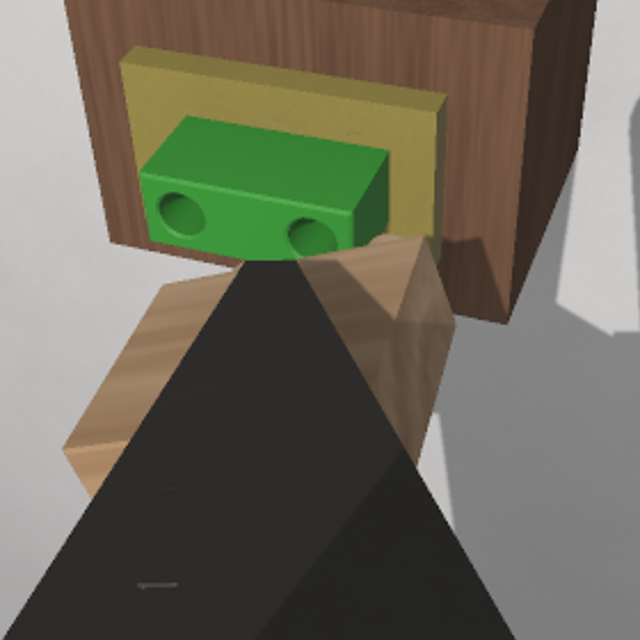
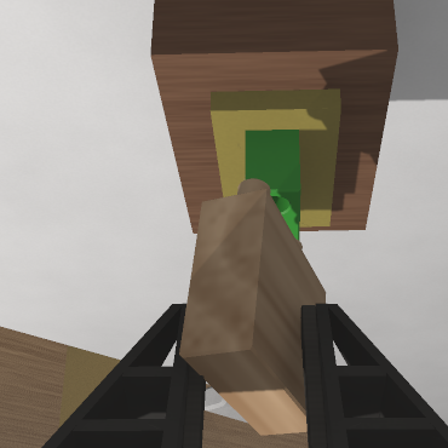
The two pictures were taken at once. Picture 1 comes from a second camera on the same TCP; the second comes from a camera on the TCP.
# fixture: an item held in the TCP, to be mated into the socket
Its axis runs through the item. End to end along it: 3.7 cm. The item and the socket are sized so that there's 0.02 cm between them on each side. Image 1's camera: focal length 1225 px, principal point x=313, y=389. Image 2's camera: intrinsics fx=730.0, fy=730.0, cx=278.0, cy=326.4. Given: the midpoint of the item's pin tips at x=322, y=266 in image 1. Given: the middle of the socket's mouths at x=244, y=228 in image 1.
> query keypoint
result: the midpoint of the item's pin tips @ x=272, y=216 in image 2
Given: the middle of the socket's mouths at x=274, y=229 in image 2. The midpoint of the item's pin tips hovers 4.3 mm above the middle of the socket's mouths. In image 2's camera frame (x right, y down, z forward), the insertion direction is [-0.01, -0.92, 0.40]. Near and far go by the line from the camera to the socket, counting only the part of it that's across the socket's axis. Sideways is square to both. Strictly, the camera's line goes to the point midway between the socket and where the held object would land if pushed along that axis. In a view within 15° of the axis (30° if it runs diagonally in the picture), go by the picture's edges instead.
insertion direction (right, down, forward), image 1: [0.36, -0.65, 0.67]
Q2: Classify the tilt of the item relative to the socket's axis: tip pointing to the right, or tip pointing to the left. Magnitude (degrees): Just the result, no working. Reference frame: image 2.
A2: 4.5° right
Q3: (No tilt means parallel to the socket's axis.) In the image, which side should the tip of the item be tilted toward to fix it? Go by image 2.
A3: Left
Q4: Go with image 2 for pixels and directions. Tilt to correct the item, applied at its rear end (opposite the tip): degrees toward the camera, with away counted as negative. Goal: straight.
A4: -6.6°
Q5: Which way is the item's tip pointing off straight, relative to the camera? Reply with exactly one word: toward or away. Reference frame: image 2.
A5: away
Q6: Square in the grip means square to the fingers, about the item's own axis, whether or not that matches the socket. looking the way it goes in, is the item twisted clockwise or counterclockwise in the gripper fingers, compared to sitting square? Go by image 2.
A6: counterclockwise
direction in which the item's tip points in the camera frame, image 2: [0.06, -0.86, 0.50]
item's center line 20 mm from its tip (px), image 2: x=264, y=308
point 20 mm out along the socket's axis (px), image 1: x=173, y=331
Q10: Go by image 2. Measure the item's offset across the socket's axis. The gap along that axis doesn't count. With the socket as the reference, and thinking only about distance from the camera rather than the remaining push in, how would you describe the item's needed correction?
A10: Further from the camera
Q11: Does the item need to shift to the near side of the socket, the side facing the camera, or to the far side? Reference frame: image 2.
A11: far
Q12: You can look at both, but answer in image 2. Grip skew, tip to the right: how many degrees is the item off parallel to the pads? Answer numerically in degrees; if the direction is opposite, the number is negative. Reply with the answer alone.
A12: 4.7
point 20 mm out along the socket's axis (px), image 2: x=275, y=319
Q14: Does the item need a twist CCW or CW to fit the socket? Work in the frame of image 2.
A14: It needs a 20.0° twist CW.
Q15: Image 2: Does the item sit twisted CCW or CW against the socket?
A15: It sits twisted 20.0° CCW.
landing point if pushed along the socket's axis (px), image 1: x=335, y=245
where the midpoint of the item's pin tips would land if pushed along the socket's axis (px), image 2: x=271, y=197
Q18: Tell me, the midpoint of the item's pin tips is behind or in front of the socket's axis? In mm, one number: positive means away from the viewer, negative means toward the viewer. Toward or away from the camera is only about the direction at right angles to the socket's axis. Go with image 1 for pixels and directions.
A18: -5.9
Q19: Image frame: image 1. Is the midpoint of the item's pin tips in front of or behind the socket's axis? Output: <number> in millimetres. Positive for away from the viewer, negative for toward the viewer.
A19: -5.9
